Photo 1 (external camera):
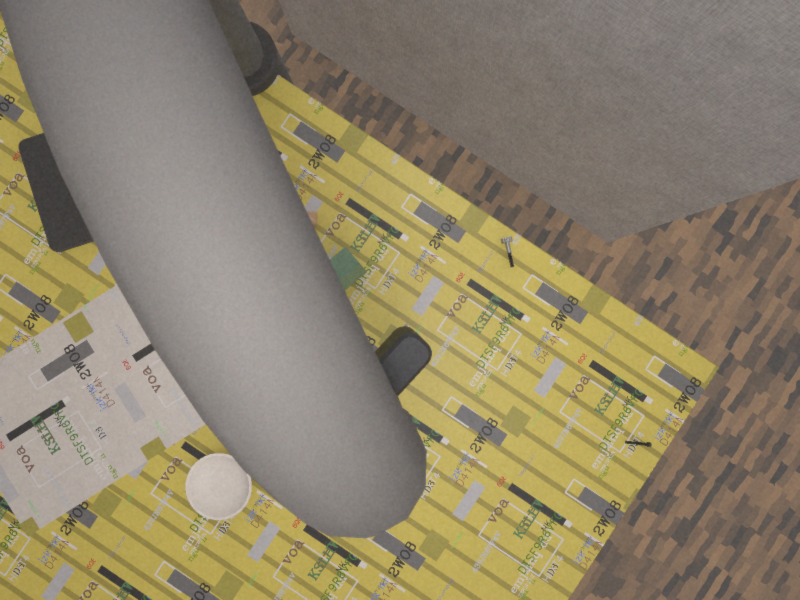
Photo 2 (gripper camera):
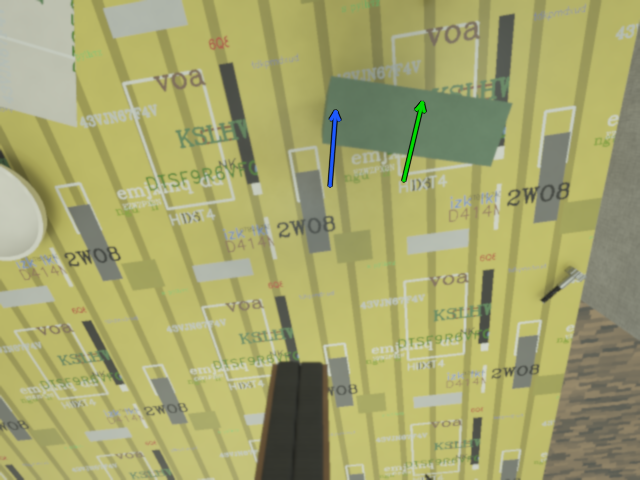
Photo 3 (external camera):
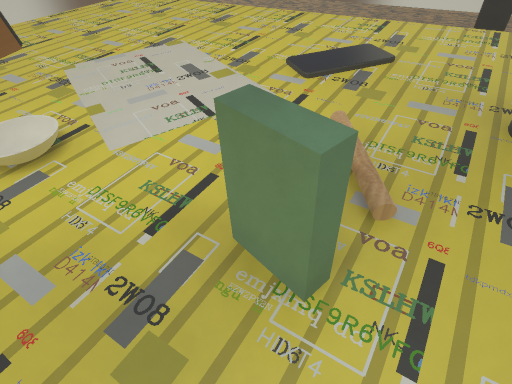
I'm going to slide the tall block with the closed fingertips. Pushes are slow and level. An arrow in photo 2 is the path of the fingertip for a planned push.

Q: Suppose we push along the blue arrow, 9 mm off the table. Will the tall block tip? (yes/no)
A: no

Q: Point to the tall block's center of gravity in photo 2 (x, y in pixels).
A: [386, 122]
